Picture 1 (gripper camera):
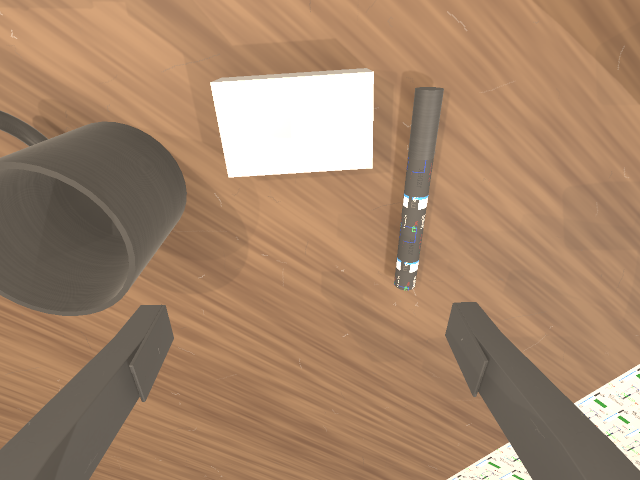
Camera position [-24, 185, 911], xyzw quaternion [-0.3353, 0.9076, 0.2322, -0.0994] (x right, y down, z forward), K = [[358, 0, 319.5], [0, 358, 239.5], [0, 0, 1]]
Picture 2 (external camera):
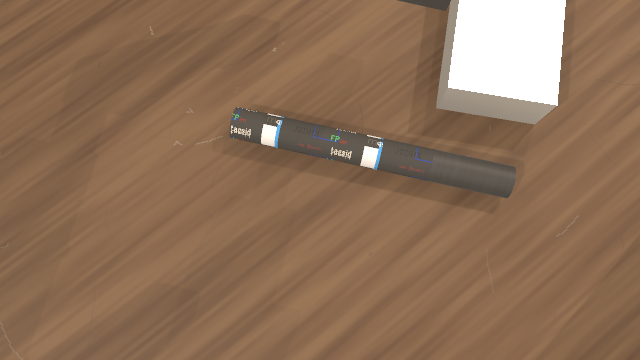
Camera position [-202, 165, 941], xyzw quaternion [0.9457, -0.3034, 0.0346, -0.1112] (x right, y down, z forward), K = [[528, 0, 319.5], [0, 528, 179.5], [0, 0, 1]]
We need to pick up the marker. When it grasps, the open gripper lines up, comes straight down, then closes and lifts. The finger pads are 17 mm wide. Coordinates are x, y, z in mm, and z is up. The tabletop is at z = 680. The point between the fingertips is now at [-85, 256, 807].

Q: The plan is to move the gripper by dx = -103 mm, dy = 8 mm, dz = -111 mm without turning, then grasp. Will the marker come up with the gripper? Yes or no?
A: No

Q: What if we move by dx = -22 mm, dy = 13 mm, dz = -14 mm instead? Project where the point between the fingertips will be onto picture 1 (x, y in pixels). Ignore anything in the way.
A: [328, 339]

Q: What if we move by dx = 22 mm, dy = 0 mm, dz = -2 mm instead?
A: [265, 288]
